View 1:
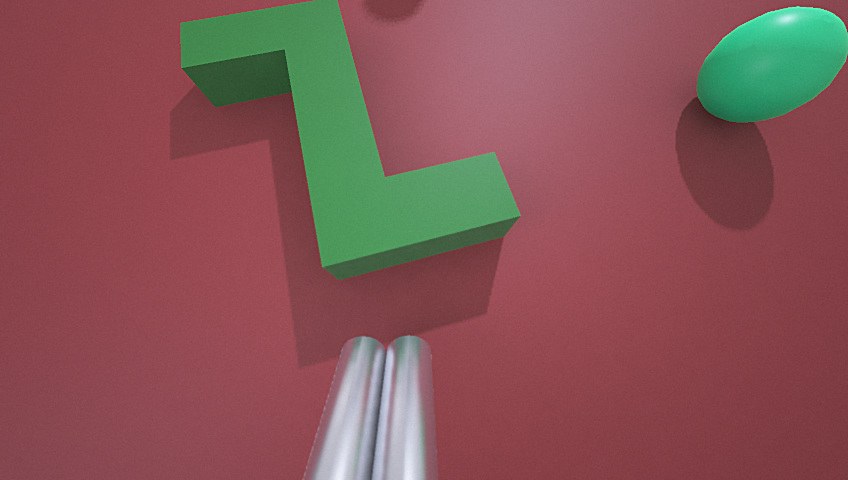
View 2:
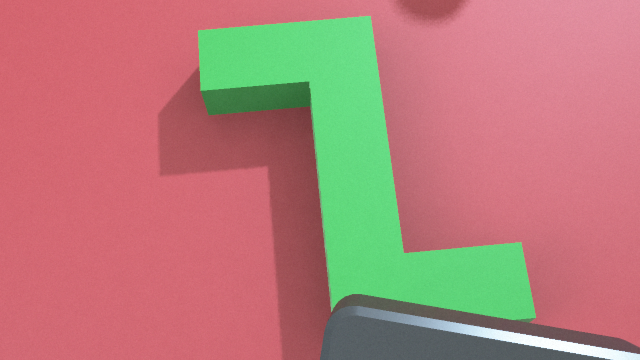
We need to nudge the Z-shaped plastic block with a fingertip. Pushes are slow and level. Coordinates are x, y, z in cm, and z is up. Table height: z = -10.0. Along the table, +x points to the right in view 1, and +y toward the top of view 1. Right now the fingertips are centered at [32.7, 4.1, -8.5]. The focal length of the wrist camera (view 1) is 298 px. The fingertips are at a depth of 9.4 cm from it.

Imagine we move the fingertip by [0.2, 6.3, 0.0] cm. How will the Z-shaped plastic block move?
It slides, and turns counterclockwise by about 10° (seen from above).
